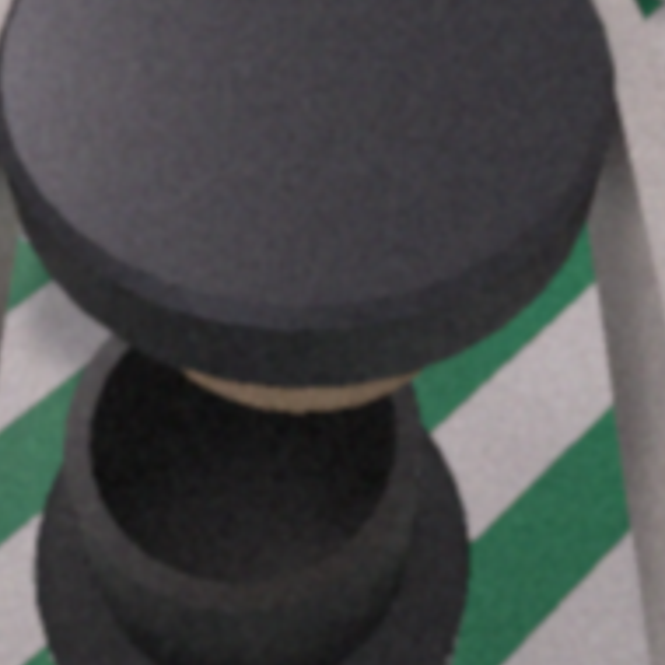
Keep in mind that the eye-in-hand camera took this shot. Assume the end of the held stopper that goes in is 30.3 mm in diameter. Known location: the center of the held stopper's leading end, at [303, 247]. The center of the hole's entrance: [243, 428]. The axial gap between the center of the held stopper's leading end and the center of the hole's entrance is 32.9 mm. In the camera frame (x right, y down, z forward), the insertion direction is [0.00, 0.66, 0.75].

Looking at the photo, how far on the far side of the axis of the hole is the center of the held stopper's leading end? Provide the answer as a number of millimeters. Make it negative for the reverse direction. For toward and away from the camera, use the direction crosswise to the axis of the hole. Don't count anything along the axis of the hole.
-0.6
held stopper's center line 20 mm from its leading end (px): [303, 90]
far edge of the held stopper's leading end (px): [294, 111]
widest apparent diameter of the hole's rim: 310 px
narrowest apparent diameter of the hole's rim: 286 px
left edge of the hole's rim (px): [88, 437]
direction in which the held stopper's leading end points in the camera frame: [0.00, 0.66, 0.75]
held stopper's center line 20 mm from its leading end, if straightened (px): [301, 90]
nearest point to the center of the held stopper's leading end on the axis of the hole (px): [228, 245]
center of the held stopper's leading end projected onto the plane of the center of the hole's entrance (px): [304, 430]
